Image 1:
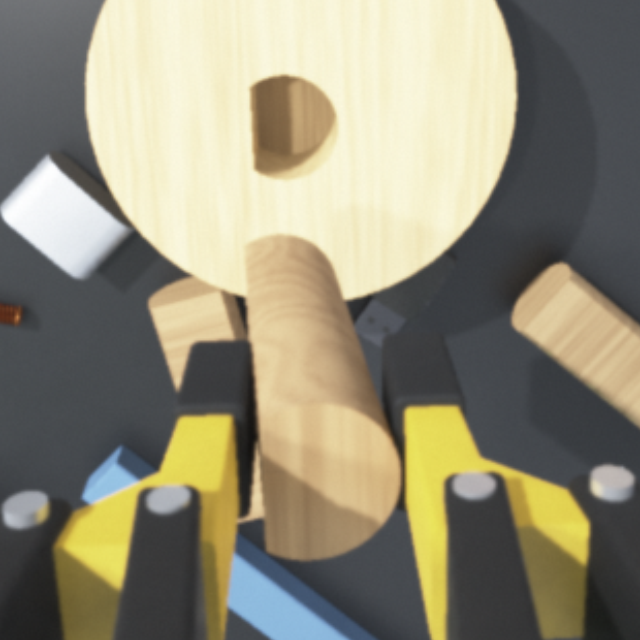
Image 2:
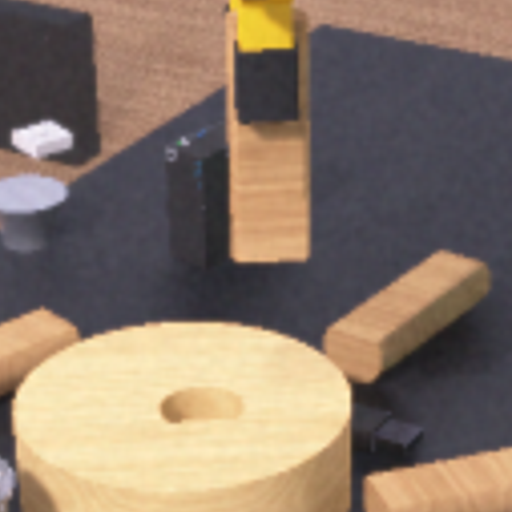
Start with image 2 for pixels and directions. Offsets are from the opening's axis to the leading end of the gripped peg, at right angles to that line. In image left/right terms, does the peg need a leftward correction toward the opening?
Yes
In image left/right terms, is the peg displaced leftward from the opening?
No
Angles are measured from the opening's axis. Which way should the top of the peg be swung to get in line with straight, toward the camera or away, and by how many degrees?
Toward the camera, 4.9°
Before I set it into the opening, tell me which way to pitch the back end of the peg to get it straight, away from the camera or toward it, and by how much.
Toward the camera by 4.9°
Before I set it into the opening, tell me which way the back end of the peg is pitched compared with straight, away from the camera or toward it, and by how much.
Away from the camera by 4.9°
